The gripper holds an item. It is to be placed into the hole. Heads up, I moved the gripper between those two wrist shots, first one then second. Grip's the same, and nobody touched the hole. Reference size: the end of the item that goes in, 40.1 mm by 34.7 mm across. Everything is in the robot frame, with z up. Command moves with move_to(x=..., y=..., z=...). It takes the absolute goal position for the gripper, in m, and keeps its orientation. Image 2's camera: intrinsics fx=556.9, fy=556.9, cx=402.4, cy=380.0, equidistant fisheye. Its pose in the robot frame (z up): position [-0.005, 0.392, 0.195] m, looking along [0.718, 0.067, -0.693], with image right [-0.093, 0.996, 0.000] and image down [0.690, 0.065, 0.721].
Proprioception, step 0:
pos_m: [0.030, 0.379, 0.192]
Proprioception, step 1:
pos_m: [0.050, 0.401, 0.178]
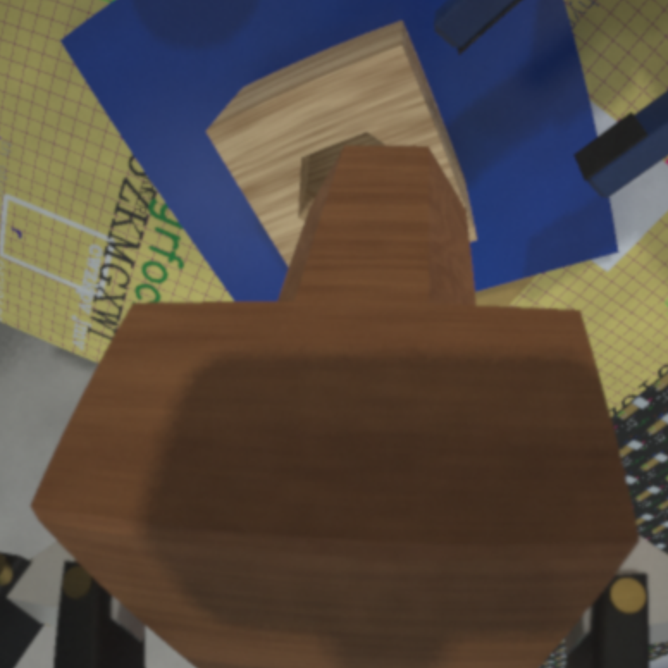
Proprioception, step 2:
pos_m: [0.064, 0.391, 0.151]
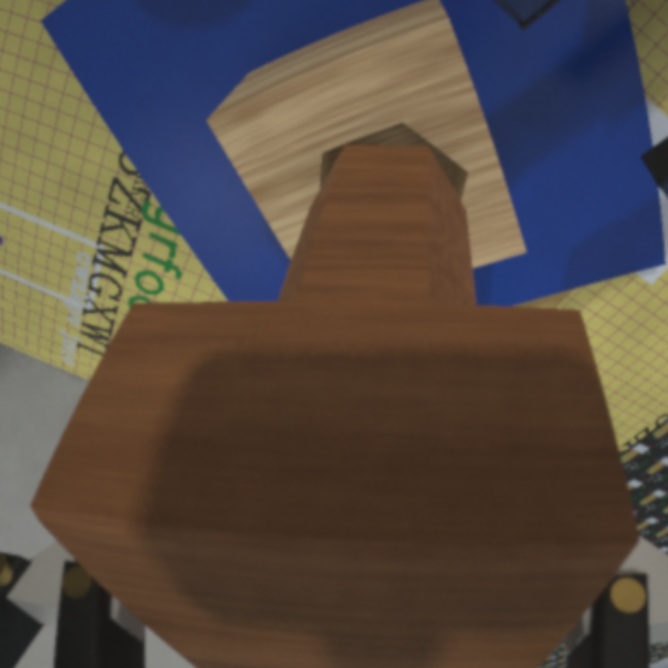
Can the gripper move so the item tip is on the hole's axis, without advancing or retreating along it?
move_to(x=0.067, y=0.392, z=0.151)
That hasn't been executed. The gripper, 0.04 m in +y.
move_to(x=0.064, y=0.431, z=0.151)
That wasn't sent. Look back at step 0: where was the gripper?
[0.030, 0.379, 0.192]
